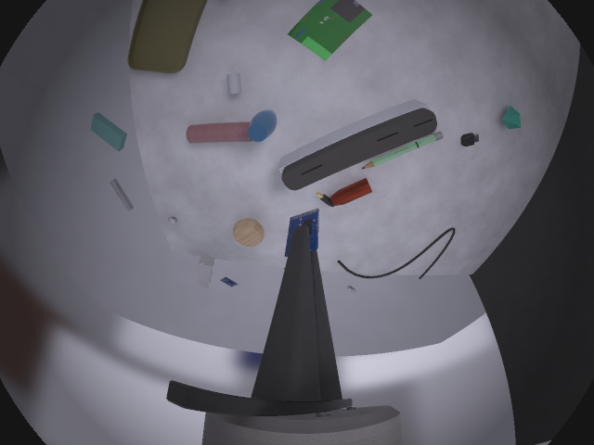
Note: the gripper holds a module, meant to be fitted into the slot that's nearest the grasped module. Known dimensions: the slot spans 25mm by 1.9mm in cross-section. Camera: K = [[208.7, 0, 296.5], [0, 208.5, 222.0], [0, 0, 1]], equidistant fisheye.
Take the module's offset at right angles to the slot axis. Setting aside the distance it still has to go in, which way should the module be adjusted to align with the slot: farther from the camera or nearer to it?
Farther

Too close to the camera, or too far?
Too close.

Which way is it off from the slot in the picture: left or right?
Left
